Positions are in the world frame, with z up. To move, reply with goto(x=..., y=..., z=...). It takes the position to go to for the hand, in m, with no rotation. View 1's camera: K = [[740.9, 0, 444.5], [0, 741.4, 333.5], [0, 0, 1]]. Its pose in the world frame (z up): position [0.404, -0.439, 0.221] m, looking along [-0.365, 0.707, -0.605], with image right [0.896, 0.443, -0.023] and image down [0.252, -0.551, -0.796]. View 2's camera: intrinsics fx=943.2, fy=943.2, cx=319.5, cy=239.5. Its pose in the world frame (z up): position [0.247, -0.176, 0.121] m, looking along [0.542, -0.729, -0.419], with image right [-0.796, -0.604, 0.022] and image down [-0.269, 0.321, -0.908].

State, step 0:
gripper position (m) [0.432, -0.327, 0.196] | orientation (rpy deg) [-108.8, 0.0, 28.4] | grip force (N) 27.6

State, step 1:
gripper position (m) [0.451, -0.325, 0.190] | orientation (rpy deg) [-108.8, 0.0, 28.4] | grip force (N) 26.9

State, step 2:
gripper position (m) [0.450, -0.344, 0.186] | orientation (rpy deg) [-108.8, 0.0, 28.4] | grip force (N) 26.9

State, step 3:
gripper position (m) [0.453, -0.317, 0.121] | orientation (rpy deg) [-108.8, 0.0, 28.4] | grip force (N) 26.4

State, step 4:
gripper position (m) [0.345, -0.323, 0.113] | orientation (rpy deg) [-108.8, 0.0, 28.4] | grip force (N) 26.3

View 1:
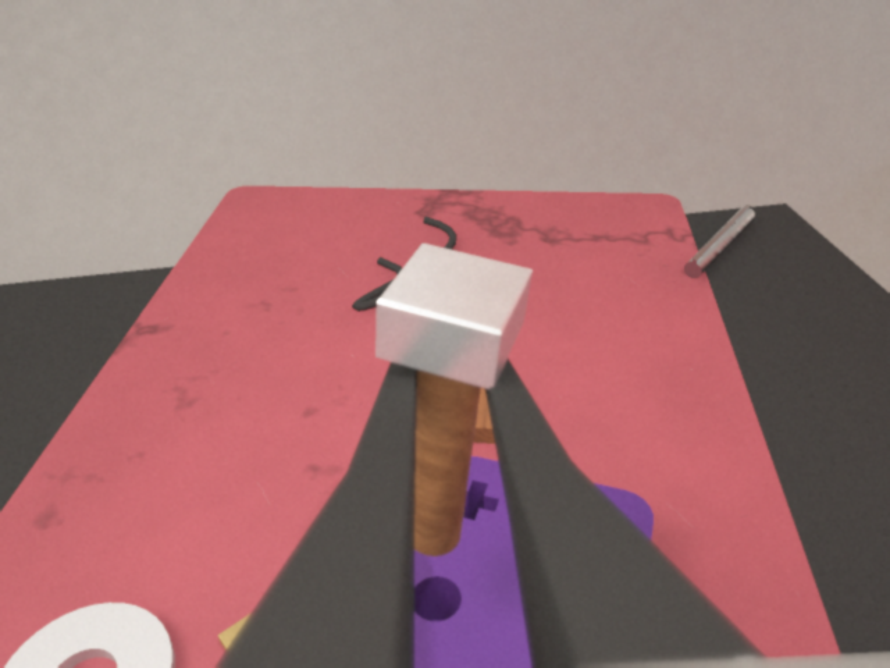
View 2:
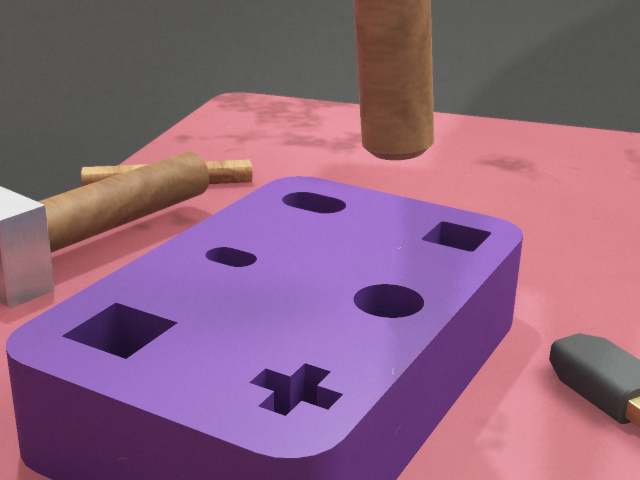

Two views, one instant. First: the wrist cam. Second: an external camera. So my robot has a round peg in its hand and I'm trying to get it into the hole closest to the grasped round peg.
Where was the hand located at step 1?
[0.451, -0.325, 0.190]

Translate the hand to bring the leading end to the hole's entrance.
goto(x=0.343, y=-0.320, z=0.080)

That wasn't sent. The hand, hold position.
goto(x=0.345, y=-0.323, z=0.113)
